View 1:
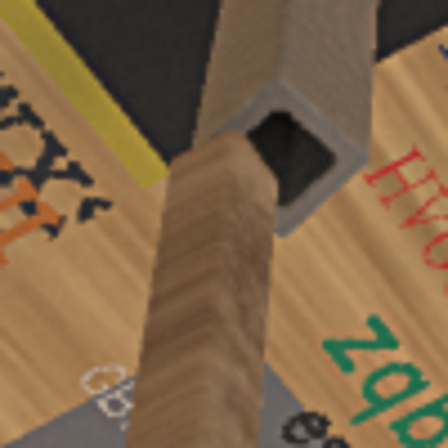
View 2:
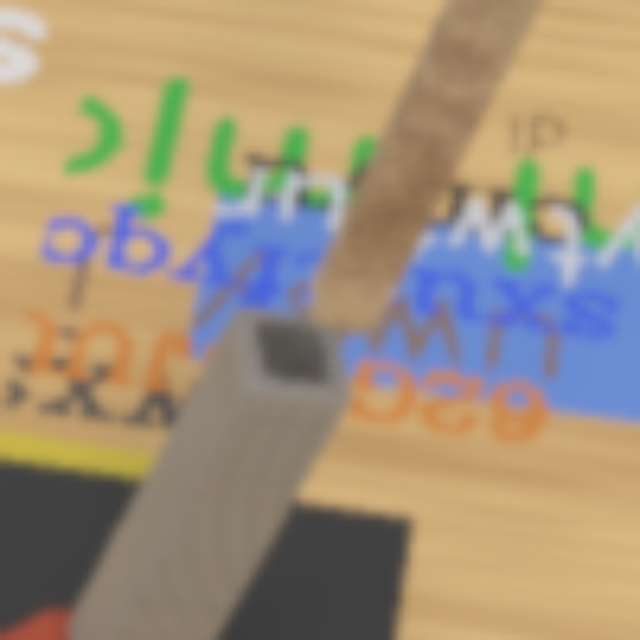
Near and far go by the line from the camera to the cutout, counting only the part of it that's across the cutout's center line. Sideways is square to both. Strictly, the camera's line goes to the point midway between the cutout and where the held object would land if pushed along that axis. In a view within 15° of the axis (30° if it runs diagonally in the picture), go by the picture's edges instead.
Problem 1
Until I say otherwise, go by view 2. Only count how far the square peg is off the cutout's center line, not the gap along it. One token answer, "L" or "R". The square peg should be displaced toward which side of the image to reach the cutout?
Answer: L
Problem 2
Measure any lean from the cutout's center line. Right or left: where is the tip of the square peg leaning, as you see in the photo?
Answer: right
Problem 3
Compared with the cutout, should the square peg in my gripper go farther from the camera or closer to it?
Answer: It should go closer to the camera.
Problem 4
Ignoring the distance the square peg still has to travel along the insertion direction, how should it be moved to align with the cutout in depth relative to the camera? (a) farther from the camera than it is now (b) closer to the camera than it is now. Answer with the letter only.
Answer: b
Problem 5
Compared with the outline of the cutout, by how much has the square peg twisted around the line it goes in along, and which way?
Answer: Clockwise, 14.8°.
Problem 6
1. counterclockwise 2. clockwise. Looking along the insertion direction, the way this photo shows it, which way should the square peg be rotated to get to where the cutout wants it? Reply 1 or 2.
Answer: 1
